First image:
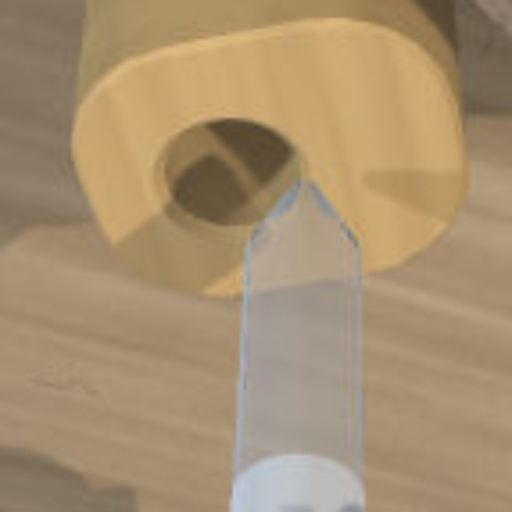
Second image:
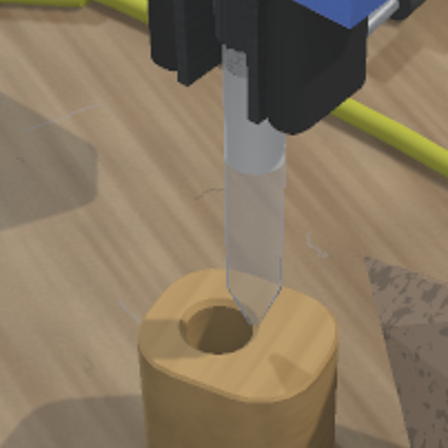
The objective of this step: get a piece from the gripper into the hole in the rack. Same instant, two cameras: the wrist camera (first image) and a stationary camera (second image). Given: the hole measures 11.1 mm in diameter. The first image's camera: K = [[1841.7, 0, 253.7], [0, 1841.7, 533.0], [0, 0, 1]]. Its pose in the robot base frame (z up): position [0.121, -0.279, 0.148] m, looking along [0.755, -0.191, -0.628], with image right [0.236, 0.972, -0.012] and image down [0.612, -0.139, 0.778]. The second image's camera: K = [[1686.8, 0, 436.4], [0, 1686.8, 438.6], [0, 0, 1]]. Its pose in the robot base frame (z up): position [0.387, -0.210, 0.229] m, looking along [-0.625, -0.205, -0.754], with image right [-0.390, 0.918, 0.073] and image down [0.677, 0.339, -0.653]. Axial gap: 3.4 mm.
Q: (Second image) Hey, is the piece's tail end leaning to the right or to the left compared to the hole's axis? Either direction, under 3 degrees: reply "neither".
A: neither
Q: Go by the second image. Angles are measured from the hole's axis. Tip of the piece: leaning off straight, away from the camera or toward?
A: Toward
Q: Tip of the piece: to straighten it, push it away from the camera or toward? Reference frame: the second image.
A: Away
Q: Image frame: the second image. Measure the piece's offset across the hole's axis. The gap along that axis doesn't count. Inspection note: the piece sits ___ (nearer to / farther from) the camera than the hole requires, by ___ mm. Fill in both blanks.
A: Nearer to, 2.4 mm
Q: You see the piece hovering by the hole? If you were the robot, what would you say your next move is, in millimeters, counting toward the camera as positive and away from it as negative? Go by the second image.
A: -2.4 mm
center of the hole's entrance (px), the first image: [232, 182]
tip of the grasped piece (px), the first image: [304, 191]
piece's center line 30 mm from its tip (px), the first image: [298, 466]
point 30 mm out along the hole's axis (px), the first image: [224, 459]
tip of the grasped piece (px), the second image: [254, 320]
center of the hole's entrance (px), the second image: [219, 325]
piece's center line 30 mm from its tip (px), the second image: [254, 172]
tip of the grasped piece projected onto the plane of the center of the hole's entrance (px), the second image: [254, 335]
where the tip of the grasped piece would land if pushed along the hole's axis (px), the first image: [304, 163]
